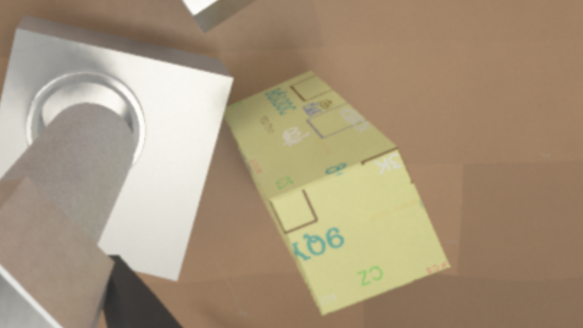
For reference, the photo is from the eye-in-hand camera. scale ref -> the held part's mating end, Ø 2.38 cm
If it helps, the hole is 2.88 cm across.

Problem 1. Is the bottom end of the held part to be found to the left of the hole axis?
No
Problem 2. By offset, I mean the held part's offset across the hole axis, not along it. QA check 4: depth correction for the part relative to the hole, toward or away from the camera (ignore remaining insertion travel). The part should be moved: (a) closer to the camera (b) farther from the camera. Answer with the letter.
b
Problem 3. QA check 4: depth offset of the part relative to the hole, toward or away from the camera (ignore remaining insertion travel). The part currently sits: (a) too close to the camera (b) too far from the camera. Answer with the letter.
a
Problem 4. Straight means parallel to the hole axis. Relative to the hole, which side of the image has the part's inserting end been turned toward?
Right
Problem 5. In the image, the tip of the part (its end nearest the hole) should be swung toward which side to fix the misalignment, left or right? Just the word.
left
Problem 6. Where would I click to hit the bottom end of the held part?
(89, 146)
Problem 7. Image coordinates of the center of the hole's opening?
(85, 131)
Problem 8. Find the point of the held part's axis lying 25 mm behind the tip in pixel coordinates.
(70, 176)
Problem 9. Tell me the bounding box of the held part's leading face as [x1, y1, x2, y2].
[45, 102, 134, 190]
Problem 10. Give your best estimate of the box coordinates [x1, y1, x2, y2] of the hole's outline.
[37, 84, 133, 176]
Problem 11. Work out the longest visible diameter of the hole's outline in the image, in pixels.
97
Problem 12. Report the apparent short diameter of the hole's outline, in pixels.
92
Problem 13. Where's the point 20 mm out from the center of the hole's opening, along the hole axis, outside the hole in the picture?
(83, 151)
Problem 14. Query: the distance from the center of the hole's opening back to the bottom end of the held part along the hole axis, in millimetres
32
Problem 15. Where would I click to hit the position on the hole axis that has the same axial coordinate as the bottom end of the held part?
(82, 165)
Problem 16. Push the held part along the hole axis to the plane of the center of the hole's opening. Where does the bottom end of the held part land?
(91, 115)
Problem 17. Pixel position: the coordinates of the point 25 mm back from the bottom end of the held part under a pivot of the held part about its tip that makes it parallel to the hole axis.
(87, 179)
